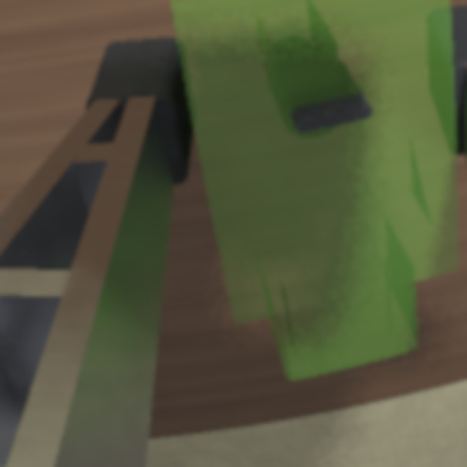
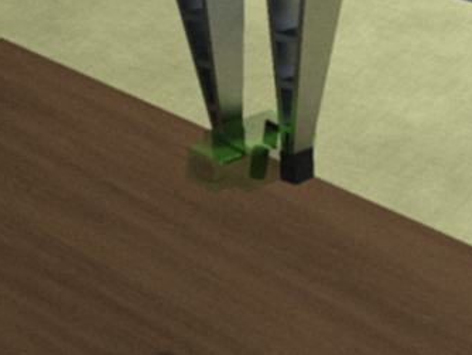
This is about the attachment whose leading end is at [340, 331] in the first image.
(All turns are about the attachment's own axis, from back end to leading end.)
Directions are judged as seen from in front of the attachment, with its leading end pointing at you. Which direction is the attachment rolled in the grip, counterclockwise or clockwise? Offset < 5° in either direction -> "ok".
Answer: Clockwise

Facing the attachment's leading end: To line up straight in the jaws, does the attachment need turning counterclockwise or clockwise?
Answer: Counterclockwise

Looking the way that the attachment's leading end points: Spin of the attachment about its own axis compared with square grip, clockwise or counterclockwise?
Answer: Counterclockwise
